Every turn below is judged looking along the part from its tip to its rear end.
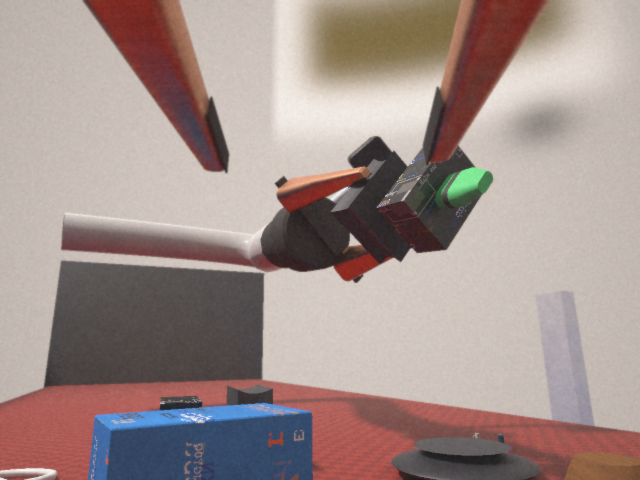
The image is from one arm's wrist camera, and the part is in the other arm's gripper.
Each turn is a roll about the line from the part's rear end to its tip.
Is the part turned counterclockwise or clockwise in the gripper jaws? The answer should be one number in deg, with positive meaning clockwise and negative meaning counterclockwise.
-7
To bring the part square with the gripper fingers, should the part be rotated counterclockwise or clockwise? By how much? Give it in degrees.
Clockwise, 7°
